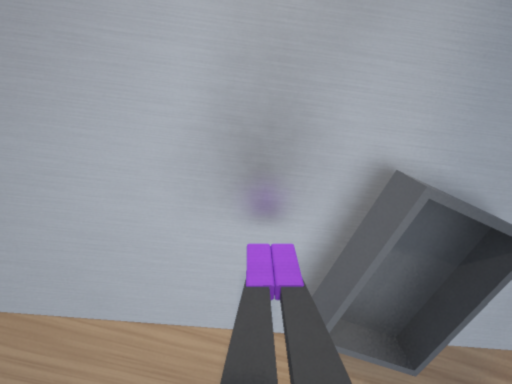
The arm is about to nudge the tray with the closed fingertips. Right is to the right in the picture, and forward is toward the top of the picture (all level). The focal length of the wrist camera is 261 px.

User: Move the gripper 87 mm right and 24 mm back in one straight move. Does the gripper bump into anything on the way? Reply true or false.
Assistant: true

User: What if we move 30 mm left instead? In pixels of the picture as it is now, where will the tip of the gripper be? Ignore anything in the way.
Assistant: (207, 251)

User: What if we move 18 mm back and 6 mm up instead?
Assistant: (270, 289)

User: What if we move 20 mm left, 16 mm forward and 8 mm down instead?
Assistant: (227, 213)
